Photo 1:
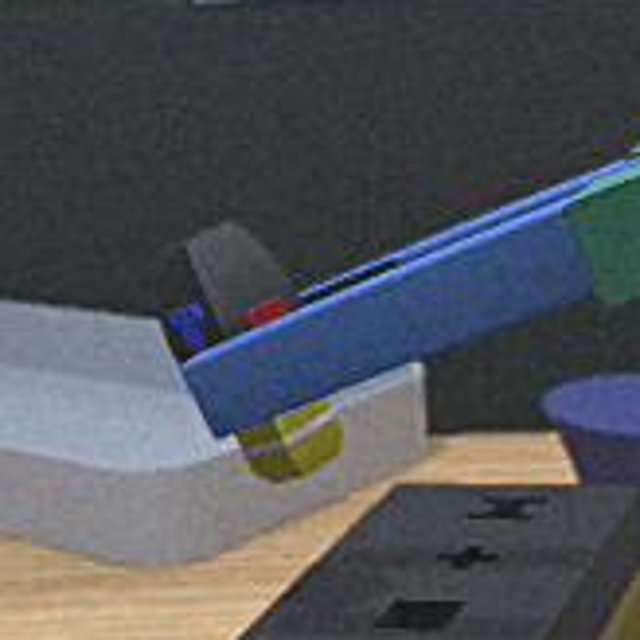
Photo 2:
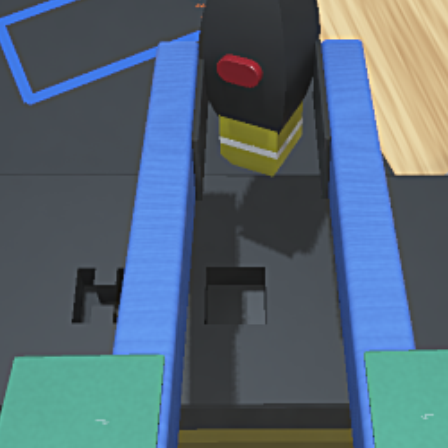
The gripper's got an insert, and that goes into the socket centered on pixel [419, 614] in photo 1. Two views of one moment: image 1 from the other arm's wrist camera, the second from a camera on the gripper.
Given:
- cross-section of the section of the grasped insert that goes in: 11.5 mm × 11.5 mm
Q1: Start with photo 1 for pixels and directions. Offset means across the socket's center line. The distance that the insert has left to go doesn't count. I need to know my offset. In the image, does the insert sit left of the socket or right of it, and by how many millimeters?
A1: Left of it, 15.3 mm

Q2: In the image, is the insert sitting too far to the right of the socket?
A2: No

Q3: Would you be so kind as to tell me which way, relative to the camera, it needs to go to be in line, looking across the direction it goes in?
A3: Toward the camera

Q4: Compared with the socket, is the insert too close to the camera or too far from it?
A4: Too far

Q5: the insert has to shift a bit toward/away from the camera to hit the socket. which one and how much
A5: toward, 11.7 mm

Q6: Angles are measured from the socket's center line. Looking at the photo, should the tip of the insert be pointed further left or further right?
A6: It should be pointed further left.

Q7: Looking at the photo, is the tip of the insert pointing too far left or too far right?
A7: It's pointing too far right.

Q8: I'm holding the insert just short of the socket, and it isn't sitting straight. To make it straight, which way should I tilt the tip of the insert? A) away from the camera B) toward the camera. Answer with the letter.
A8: A
